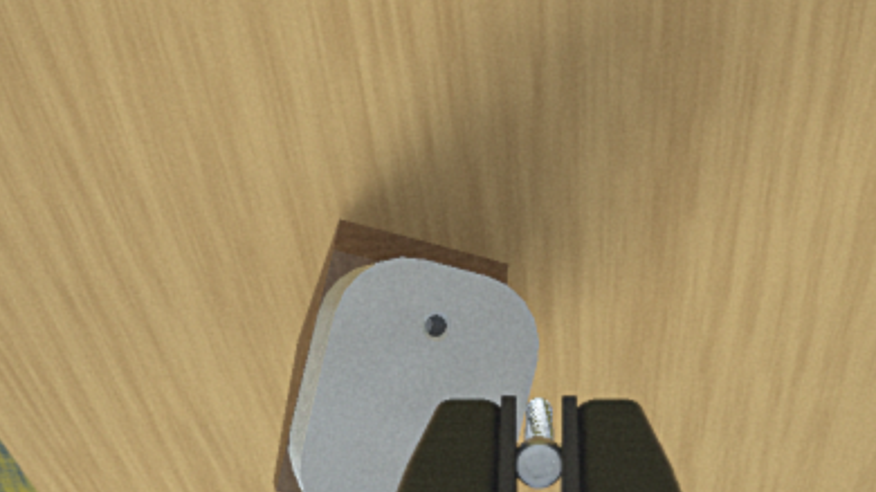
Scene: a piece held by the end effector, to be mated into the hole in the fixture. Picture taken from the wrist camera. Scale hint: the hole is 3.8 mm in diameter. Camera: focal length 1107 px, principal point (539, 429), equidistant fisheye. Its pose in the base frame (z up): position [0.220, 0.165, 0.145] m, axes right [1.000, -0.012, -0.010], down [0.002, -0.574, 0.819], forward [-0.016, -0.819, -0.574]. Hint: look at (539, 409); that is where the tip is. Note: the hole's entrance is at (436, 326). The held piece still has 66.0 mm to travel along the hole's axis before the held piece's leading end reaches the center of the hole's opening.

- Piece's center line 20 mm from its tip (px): (539, 457)
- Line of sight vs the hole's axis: 10.8°
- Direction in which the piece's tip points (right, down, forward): [0.00, -0.24, 0.97]
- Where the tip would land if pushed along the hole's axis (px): (432, 372)
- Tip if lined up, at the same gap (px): (546, 339)

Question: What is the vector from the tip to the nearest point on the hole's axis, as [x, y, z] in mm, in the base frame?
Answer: [0.8, 5.1, -6.1]

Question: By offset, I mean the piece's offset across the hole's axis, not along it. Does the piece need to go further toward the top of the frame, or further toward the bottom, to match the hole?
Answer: Further toward the top

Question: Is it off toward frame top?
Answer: No

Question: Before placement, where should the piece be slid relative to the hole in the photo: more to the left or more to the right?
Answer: It should be slid more to the right.

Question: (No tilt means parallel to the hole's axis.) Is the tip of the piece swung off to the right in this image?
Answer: Yes.

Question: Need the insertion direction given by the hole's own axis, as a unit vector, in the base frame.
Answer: [-0.29, -0.71, -0.64]

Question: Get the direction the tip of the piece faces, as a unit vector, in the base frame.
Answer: [-0.02, -0.65, -0.76]

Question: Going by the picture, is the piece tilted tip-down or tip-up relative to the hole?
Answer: tip-up

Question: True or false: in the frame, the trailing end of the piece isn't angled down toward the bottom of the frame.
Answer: False
